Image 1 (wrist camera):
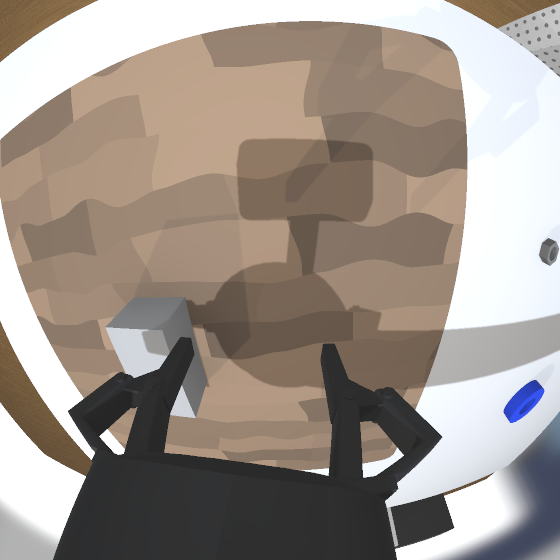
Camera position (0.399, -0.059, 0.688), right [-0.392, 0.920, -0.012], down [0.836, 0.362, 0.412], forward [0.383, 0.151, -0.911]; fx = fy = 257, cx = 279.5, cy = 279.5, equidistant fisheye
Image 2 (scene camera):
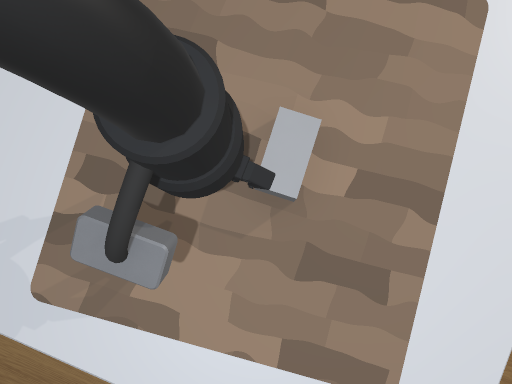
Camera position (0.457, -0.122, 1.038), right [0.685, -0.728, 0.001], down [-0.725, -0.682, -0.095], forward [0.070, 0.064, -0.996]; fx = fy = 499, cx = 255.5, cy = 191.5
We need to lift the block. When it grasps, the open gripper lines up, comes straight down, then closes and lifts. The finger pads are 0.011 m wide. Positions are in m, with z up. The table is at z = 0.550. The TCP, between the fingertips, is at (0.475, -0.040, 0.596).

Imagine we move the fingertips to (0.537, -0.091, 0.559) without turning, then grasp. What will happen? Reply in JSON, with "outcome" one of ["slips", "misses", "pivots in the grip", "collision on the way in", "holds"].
{"outcome": "holds"}

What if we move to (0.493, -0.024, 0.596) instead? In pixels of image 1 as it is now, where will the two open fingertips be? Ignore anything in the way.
(214, 380) and (330, 385)

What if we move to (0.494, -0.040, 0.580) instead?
(194, 351) and (301, 356)
